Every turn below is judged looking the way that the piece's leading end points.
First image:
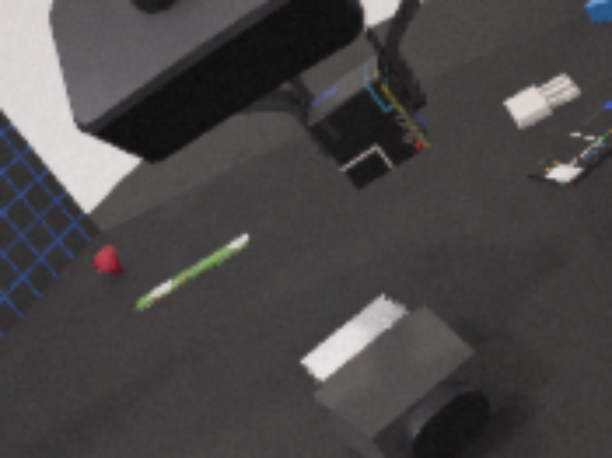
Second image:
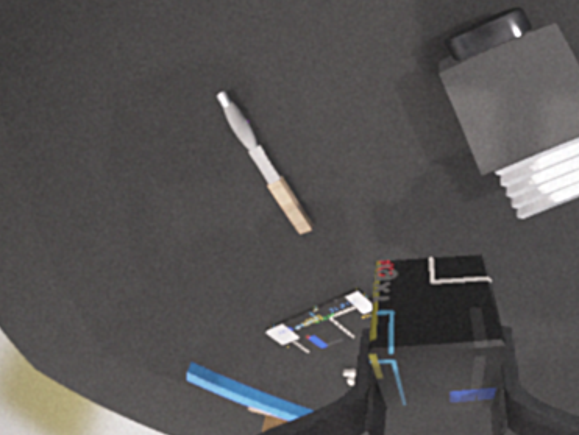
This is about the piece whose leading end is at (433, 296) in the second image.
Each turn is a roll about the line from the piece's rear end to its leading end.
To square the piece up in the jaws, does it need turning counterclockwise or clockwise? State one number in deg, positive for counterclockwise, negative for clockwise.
4
